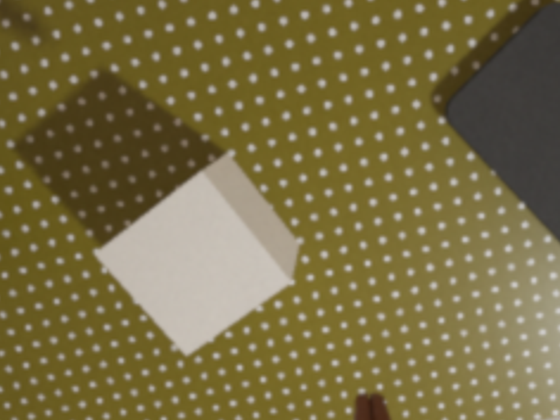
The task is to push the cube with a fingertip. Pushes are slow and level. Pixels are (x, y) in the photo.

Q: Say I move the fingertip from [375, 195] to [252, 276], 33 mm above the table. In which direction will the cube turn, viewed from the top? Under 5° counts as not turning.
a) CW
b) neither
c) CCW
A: a
